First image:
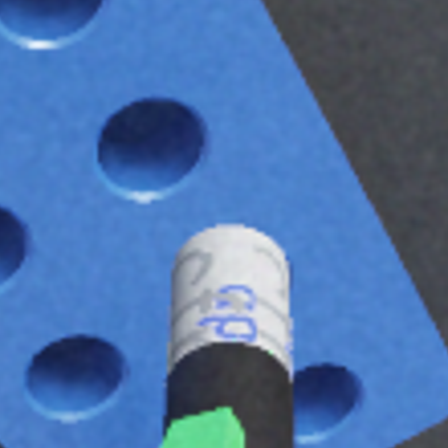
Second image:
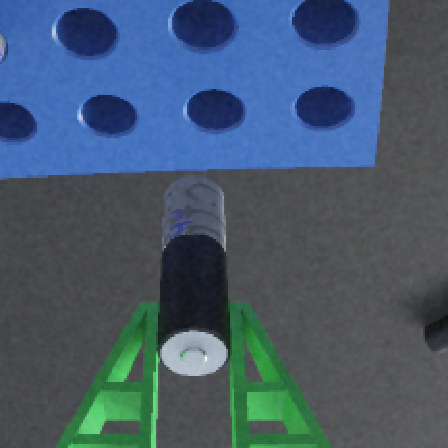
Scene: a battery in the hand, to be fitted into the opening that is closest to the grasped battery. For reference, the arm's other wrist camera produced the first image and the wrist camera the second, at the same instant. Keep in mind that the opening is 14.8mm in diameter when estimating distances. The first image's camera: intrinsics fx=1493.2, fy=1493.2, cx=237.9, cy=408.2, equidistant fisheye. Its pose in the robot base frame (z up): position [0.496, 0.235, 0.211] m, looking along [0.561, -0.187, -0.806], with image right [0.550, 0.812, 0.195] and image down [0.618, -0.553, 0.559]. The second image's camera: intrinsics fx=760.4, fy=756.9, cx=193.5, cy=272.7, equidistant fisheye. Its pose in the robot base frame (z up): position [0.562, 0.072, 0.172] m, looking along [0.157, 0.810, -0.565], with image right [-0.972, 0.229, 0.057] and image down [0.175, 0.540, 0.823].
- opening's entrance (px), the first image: (151, 149)
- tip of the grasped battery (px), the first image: (230, 271)
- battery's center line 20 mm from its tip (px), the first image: (229, 377)
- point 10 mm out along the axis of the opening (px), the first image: (166, 187)
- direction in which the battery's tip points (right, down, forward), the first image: [0.00, -0.67, 0.74]
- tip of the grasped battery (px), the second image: (193, 198)
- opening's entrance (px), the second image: (214, 112)
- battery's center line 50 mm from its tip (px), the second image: (193, 354)
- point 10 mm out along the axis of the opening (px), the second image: (212, 139)
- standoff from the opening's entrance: 27.1 mm
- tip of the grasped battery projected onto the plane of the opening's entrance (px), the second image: (200, 120)
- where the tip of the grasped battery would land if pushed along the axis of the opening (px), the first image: (182, 160)
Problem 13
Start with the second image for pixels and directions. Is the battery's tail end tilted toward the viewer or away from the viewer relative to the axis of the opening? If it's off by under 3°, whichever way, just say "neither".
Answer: toward
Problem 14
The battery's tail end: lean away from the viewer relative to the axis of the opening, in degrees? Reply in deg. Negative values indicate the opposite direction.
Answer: -14.1
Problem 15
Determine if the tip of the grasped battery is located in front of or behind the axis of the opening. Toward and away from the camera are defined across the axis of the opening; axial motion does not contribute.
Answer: behind
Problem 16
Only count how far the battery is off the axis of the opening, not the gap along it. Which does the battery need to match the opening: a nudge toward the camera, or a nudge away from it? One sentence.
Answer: It needs a nudge toward the camera.
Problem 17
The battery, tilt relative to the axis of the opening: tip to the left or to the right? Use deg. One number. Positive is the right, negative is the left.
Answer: -2.8
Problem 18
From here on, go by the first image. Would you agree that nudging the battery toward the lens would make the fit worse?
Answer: No
